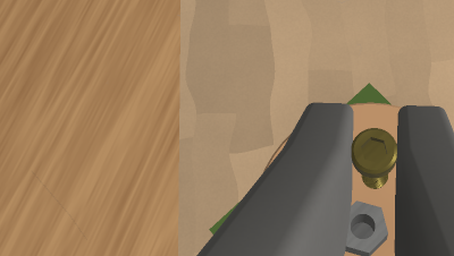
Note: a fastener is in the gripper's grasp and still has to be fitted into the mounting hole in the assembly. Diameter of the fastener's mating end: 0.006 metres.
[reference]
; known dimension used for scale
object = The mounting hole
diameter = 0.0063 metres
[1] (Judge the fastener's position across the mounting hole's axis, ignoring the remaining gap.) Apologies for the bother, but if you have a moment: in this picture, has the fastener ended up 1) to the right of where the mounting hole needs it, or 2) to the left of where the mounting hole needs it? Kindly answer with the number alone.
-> 1
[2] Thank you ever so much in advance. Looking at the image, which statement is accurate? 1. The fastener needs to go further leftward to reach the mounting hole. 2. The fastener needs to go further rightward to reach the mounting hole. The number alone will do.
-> 1
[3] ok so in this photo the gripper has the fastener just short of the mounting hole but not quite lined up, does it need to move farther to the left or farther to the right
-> farther to the left
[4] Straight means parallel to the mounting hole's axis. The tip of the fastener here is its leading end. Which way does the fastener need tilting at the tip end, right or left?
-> Left
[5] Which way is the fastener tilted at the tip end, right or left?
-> Right
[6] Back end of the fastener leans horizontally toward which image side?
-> Left
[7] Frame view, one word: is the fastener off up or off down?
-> up
